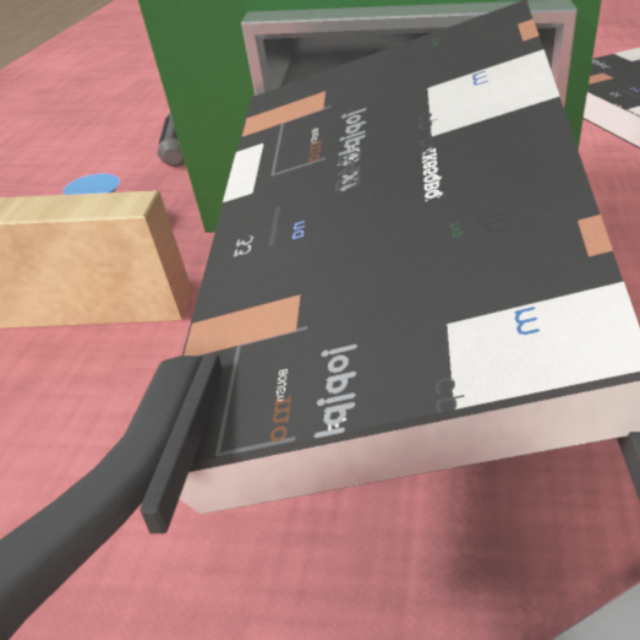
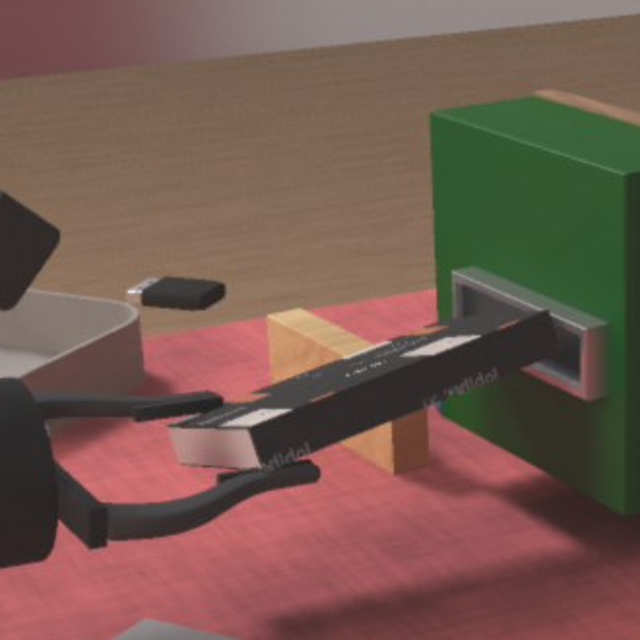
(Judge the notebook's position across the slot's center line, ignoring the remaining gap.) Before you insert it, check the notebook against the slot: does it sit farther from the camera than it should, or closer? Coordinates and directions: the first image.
Farther

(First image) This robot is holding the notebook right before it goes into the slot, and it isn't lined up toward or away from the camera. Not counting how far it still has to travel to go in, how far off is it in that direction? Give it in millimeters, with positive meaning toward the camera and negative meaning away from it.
-1.3 mm

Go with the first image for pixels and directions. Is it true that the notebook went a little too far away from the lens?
Yes

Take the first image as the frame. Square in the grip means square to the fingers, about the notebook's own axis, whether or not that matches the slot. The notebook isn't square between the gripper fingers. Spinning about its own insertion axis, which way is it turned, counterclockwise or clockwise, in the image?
counterclockwise

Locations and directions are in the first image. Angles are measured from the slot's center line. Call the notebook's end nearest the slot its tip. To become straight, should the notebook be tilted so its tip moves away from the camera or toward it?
It should be tilted so its tip moves away from the camera.

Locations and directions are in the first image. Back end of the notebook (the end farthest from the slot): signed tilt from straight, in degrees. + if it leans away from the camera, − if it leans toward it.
8°

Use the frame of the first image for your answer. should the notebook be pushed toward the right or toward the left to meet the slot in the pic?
toward the right

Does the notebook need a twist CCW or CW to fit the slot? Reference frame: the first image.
It needs a 17° twist CW.
